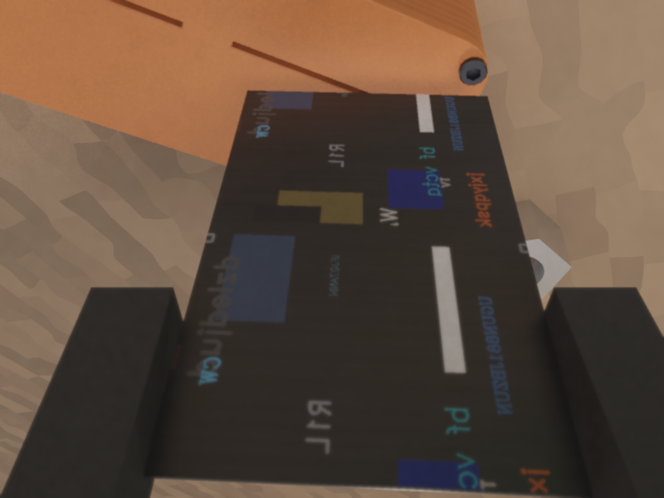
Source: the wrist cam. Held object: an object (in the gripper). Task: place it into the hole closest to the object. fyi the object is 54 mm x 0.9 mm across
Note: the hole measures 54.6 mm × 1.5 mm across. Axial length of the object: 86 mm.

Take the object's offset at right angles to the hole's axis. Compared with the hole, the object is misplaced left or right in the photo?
Right

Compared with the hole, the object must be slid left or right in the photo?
Left

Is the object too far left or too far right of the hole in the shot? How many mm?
Right, 6.6 mm

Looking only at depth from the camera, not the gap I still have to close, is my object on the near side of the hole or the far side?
It's on the near side.

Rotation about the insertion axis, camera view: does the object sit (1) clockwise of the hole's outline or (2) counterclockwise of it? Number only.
2

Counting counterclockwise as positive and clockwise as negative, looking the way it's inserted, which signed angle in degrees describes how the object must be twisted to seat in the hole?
-21.2°

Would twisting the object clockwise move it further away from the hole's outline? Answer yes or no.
No

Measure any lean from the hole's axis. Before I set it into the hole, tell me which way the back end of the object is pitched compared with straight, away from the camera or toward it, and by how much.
Toward the camera by 2.0°

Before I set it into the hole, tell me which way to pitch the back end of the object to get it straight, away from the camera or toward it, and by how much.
Away from the camera by 2.0°
